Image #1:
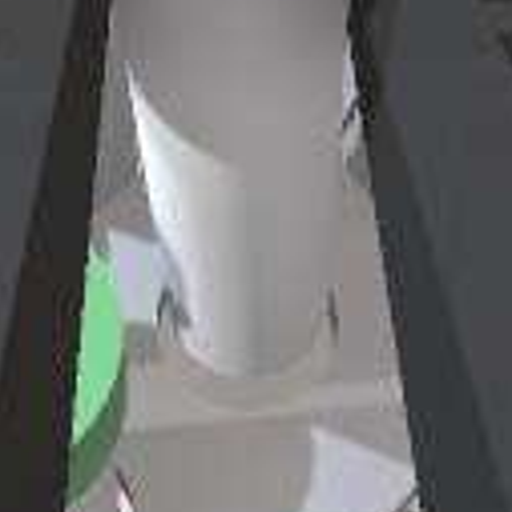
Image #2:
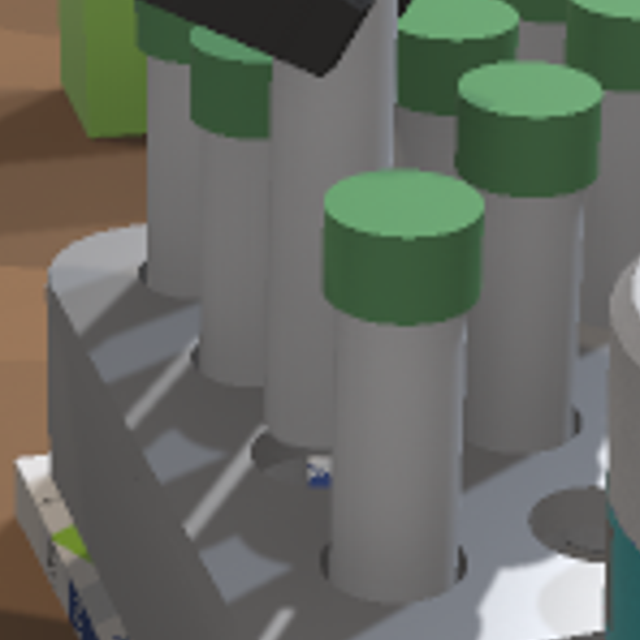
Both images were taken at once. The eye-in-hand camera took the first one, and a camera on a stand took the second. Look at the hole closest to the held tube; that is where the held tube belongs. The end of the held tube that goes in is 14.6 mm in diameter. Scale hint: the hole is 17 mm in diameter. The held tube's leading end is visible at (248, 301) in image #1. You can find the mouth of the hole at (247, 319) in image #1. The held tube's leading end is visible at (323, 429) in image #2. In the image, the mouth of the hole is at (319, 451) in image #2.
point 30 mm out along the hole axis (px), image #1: (262, 174)
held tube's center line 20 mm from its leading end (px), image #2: (327, 278)
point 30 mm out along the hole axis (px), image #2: (324, 230)
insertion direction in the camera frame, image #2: [-0.03, 0.95, 0.32]
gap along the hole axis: 3.2 mm
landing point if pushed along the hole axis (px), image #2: (323, 452)
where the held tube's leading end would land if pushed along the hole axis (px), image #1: (247, 314)
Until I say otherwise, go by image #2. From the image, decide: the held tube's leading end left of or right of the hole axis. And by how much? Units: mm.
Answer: right, 0.4 mm
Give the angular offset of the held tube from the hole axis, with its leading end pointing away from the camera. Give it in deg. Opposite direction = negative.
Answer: -3
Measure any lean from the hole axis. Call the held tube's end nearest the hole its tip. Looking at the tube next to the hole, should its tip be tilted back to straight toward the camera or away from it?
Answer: Its tip should be tilted back away from the camera.
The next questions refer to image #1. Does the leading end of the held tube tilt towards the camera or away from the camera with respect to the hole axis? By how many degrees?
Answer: away, 2°
